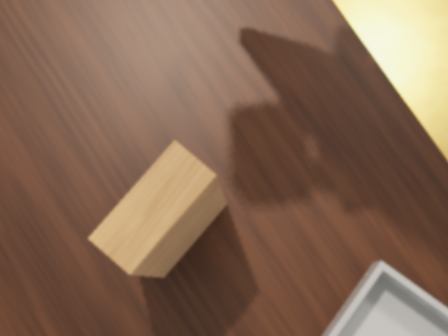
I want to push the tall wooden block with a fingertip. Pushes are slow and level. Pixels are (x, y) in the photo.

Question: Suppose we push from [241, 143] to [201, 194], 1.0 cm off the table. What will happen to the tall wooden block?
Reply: It slides along with almost no turn.
